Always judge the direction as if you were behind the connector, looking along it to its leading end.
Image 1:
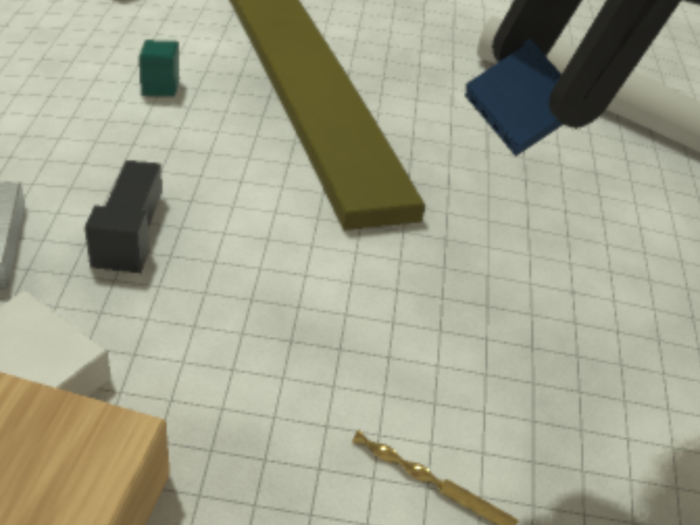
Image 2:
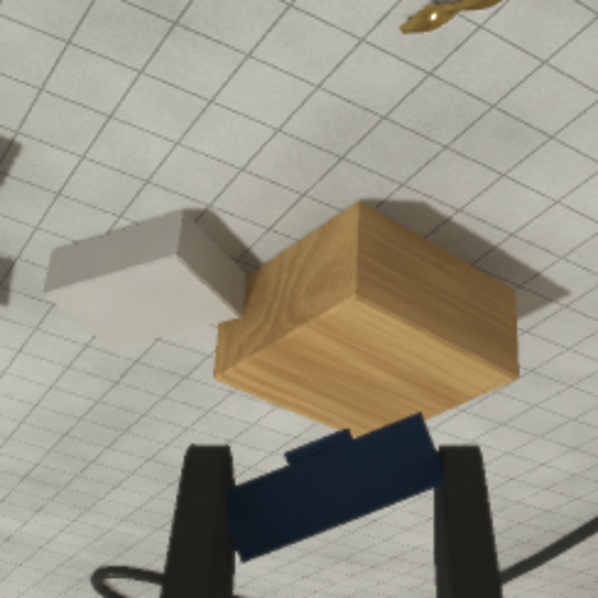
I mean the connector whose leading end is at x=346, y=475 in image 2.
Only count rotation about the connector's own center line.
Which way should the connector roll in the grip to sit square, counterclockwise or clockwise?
Clockwise

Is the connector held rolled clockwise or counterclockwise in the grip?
Counterclockwise
